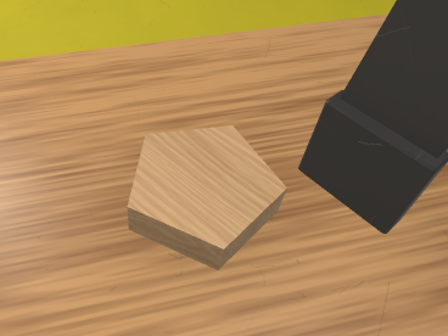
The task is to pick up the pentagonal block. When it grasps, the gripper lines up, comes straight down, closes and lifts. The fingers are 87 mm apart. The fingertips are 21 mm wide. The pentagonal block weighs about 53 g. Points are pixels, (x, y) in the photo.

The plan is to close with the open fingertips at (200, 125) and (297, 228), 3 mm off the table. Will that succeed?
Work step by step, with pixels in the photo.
Way in: clear.
The fingers overlap it by 17 mm from their tips.
Width at the pads: 58 mm
Once gripped, the pads press on it about 20° from head-on.
Weight: about 53 g
Center of mass: (201, 188), 30 mm horizontally from the middle of where it's gripped
The pads can hold that.
Answer: Yes.
